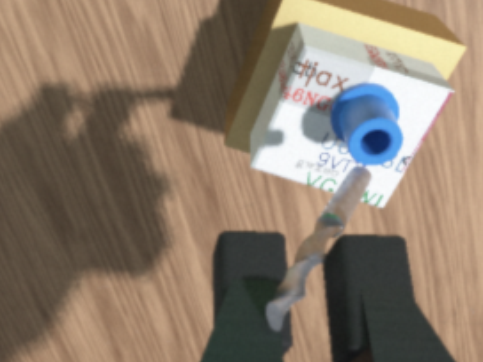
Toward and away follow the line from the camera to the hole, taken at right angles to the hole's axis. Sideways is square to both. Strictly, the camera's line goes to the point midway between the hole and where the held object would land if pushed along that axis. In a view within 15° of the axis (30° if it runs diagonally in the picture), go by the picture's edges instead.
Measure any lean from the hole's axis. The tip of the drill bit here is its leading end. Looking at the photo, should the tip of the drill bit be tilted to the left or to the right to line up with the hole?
To the left.

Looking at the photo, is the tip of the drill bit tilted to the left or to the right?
To the right.

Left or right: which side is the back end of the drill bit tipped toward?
Left

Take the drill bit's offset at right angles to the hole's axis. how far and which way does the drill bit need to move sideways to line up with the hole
5 mm right

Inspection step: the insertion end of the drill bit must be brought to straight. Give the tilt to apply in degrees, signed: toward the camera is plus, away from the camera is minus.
13°

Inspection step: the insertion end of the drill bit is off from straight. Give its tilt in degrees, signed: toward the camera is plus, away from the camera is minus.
-13°

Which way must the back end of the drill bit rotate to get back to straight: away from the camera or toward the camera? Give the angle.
Away from the camera, 13°
